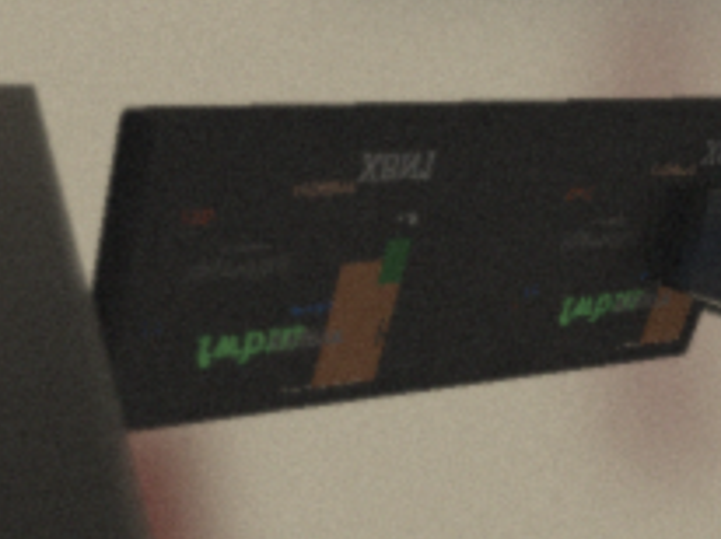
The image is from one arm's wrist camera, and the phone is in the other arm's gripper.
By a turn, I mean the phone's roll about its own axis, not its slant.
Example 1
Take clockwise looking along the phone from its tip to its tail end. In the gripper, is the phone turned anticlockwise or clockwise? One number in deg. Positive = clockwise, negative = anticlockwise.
16
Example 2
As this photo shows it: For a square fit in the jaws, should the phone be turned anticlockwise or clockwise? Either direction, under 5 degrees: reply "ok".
anticlockwise
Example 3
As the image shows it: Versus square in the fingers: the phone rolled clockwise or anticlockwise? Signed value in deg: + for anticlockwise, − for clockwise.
-16
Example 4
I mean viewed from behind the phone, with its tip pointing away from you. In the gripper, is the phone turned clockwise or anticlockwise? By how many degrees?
anticlockwise, 16 degrees
